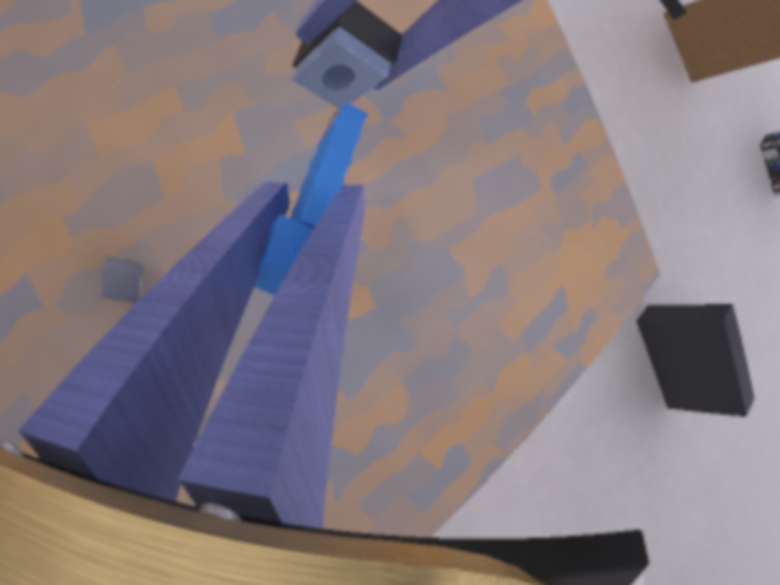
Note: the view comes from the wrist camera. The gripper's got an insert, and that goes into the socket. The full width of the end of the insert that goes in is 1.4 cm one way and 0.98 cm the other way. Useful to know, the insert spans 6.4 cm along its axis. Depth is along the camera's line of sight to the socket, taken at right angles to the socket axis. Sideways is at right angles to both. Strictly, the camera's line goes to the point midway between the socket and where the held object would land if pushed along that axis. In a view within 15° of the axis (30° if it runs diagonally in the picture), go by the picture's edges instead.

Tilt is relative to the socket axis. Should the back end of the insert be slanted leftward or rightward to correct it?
It should be slanted rightward.
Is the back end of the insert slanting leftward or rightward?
It slants leftward.
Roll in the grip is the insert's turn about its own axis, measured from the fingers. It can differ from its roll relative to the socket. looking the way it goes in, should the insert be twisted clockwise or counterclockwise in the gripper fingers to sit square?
counterclockwise
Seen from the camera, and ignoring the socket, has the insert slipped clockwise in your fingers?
Yes
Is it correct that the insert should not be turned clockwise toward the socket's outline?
No
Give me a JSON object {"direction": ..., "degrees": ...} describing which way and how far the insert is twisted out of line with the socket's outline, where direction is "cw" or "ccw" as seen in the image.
{"direction": "ccw", "degrees": 13}
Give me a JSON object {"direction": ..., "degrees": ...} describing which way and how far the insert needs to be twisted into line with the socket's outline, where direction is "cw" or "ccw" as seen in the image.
{"direction": "cw", "degrees": 13}
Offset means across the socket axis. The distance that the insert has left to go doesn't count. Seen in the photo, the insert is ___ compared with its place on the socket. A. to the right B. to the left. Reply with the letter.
A
